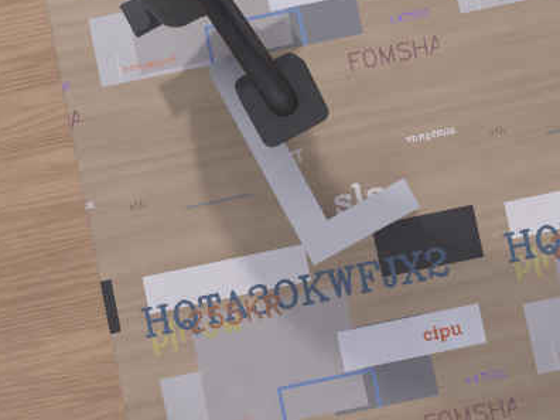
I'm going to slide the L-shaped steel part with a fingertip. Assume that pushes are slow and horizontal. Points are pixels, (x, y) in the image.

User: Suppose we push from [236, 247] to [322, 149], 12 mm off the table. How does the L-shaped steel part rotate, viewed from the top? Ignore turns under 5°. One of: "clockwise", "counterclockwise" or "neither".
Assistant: neither
